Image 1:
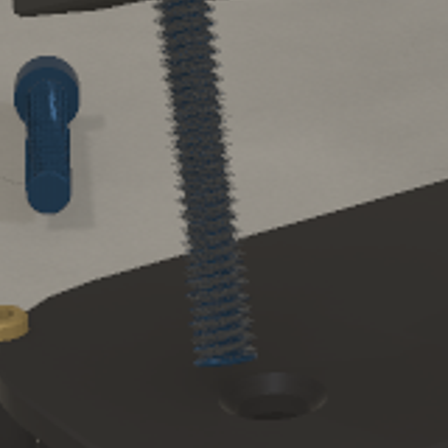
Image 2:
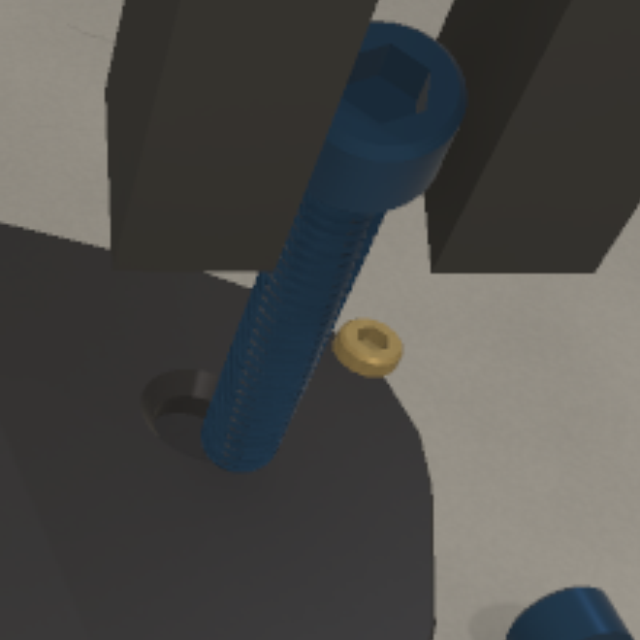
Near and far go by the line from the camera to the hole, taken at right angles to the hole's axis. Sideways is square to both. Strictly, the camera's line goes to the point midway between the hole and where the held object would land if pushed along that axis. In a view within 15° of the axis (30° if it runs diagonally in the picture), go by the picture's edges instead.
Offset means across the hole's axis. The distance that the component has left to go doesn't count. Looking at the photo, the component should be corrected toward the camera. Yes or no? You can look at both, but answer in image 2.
No
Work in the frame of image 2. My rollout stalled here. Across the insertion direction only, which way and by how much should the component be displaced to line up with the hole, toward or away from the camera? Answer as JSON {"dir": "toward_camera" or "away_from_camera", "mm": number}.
{"dir": "away_from_camera", "mm": 3.7}
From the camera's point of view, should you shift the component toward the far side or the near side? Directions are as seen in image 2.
The far side
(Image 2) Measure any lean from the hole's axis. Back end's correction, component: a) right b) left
a
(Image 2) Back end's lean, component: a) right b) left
b
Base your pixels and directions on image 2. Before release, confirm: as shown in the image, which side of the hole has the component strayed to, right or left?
Right
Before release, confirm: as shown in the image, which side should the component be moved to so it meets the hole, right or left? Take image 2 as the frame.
Left
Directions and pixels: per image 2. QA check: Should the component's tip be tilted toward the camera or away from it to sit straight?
The tip should be tilted 20° toward the camera.
